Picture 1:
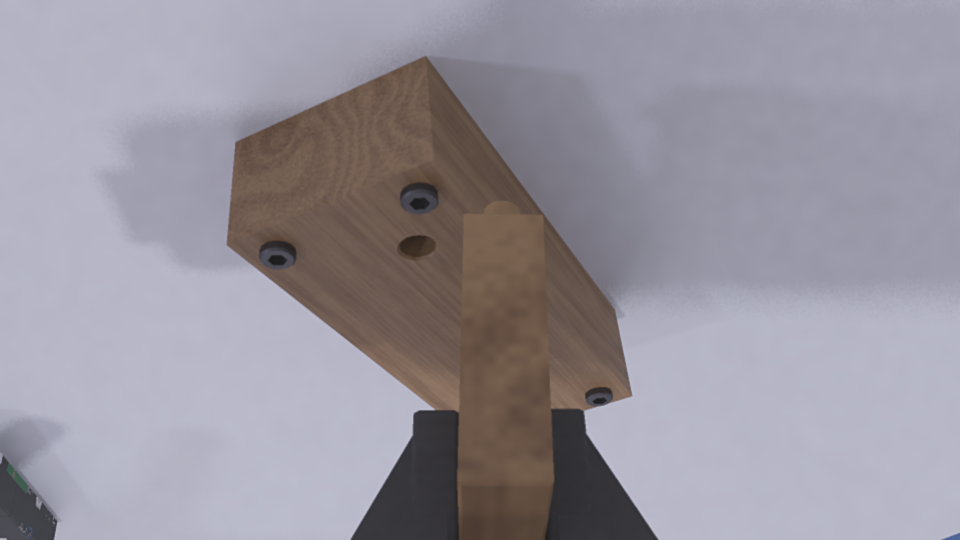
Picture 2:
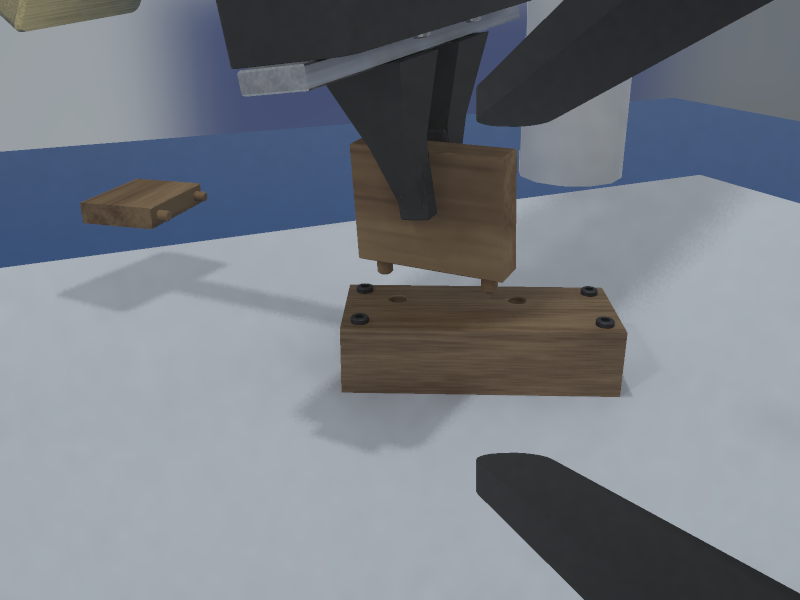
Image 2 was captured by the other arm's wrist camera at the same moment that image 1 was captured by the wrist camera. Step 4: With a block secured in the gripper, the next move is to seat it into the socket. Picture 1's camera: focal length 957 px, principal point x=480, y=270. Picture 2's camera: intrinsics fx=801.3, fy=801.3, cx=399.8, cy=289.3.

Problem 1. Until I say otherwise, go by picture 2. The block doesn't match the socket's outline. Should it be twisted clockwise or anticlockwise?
anticlockwise
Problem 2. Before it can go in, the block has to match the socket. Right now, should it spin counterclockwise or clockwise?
counterclockwise
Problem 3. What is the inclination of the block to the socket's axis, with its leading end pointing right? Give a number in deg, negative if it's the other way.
3
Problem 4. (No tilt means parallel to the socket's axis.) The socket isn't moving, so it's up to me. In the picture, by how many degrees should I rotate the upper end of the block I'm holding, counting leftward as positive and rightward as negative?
-3°
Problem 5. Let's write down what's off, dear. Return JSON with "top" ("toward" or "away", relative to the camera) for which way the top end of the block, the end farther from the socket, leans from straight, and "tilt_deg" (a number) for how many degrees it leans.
{"top": "toward", "tilt_deg": 4}
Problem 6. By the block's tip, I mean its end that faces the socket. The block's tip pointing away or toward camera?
away
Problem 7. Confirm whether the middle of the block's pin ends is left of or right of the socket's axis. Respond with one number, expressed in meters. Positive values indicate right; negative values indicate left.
-0.0072
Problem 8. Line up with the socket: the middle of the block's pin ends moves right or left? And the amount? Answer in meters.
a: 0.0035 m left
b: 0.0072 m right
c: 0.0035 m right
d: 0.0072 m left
b
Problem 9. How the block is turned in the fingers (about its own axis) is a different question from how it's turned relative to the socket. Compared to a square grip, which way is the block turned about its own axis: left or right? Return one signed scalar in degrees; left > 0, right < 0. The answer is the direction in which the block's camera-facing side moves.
0
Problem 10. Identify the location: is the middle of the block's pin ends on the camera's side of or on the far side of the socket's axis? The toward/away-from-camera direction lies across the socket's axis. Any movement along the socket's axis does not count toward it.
far side
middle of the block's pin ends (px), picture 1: x=499, y=286
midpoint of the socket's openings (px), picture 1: x=473, y=304
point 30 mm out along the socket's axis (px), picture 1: x=488, y=466
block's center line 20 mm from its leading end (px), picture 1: x=499, y=394
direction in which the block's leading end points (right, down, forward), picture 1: [0.01, -0.80, 0.60]
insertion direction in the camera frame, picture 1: [-0.09, -0.81, 0.58]
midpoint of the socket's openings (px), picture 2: x=457, y=299
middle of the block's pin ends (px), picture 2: x=435, y=281
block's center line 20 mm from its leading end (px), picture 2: x=433, y=224
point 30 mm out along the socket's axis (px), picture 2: x=460, y=209
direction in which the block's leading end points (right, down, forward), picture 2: [0.05, 0.90, 0.44]
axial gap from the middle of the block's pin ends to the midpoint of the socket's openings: 0.0032 m
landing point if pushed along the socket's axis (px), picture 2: x=435, y=290
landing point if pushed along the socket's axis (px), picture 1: x=497, y=270
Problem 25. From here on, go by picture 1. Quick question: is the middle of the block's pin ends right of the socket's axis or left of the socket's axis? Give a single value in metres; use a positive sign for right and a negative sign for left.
0.0046
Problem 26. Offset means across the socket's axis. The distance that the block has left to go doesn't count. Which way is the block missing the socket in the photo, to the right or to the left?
It's missing it to the right.
